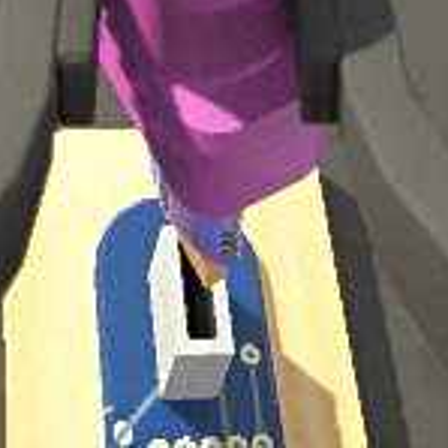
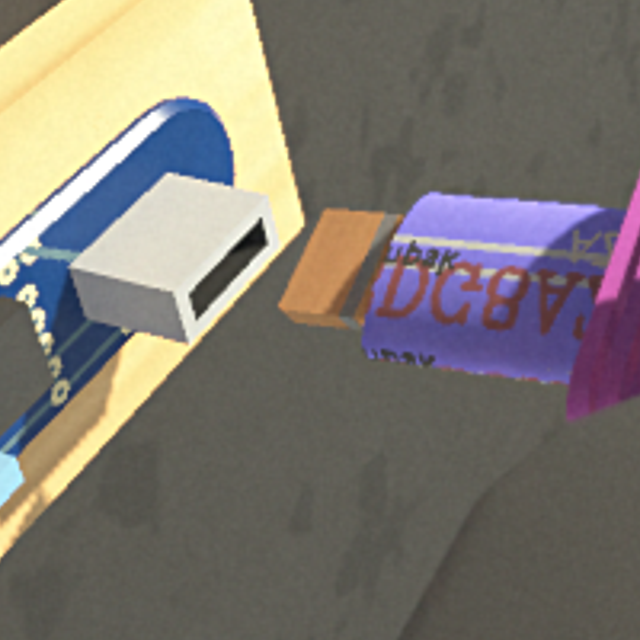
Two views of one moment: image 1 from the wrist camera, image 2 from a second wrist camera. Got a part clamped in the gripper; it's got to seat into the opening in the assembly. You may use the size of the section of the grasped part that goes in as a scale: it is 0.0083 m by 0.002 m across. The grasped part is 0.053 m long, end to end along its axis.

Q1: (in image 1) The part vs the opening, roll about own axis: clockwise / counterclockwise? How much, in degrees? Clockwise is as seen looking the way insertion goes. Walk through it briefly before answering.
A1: Across its leading end, its midline runs from (183, 247) to (203, 237)
Matched to the opening, that would run from (182, 243) to (204, 240)
So it's rolled about 21° counterclockwise
Answer: Counterclockwise, 21 degrees
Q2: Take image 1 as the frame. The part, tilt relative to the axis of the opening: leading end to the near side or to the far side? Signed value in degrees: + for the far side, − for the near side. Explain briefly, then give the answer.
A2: Leading end at (193, 242)
30 mm back along its center line: (194, 54)
If it were straight, that would be at (253, 50)
The difference has a component of 21.0 px to the near side
At about 11.75 px/mm, that's 21.0 / 11.75 = 1.8 mm
Its tail end leans asin(1.8 / 30) = 3° that way, so its leading end points to the far side
Answer: 3
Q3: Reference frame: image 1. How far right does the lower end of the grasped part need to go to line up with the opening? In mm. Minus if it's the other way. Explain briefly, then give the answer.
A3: Leading end at (193, 242), opening at (197, 287)
Gap along the axis ≈ 6.6 mm
Pushed straight in, it lands at (182, 276)
Its miss has a component of 17.3 px left
Scale that way ≈ 11.43 px/mm
Offset = 17.3 / 11.43 = 1.5 mm
Answer: 1.5
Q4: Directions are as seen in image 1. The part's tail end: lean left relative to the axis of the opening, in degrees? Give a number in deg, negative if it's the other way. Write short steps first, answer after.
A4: Leading end at (193, 242)
30 mm back along its center line: (194, 54)
If it were straight, that would be at (253, 50)
The difference has a component of 54.3 px left
At about 13.72 px/mm, that's 54.3 / 13.72 = 4.0 mm
Its tail end leans asin(4.0 / 30) = 8° that way, so its leading end points right
Answer: 8
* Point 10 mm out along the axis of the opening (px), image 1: (214, 233)
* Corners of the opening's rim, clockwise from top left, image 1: (176, 238), (206, 237), (218, 338), (187, 340)
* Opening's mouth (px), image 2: (229, 267)
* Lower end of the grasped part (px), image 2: (307, 264)
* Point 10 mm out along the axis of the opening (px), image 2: (342, 294)
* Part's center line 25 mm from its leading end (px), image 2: (602, 295)
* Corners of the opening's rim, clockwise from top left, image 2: (261, 216), (268, 243), (196, 321), (187, 293)
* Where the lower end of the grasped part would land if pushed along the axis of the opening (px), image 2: (234, 247)
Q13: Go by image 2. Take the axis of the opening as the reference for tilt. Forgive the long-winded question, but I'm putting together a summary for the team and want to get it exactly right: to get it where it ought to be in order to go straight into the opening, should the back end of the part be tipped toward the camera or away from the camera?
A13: Away
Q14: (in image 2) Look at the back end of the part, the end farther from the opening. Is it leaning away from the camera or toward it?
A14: Toward it
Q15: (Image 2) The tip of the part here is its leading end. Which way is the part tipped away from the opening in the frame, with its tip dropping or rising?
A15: dropping
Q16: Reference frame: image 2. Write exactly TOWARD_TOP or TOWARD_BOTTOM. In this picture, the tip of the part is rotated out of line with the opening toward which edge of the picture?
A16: TOWARD_BOTTOM
